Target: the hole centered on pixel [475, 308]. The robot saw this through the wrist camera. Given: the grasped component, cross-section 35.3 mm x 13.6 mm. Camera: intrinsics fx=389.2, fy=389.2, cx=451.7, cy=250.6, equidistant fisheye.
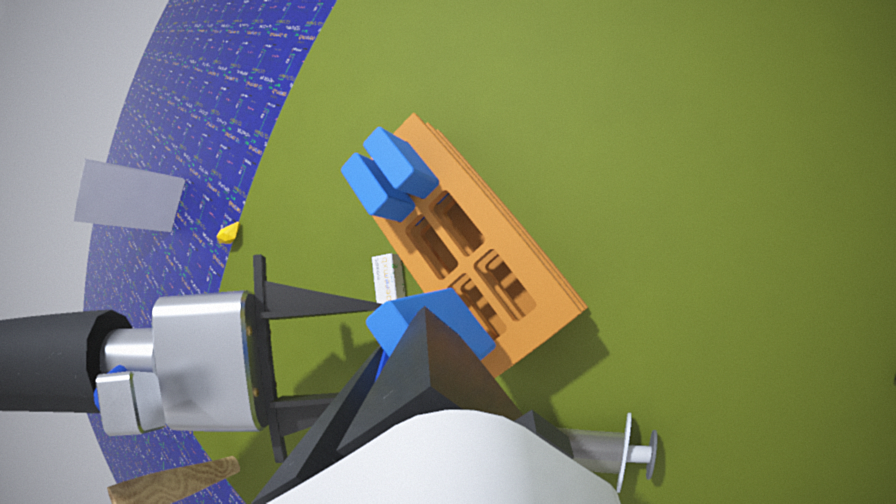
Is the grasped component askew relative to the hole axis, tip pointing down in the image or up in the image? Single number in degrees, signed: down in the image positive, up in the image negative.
-4

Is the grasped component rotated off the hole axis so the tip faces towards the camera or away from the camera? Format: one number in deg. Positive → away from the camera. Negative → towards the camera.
+3

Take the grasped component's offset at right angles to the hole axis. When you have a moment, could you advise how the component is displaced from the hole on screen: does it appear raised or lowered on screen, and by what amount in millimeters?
Lowered, 6 mm

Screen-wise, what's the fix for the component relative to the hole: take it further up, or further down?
Take it further up on the screen.

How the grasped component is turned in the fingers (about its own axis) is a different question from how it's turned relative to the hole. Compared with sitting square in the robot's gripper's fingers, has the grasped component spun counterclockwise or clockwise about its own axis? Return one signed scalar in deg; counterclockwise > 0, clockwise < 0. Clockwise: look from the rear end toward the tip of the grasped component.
0

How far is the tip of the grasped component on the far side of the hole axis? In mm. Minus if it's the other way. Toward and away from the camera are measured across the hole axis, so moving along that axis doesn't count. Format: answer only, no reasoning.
+3

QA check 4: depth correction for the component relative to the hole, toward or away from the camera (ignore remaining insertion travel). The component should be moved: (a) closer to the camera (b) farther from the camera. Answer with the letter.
a
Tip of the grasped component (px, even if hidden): (463, 324)
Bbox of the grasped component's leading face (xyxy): [432, 287, 496, 361]
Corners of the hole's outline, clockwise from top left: (444, 288), (465, 270), (508, 329), (486, 346)
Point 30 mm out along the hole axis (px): (449, 313)
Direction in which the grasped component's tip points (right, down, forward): [0.37, 0.01, 0.93]
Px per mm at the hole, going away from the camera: 1.9
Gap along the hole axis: 12 mm
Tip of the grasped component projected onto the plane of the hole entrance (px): (473, 321)
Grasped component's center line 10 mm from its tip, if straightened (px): (454, 326)
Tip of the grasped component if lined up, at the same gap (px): (466, 310)
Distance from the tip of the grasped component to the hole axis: 7 mm
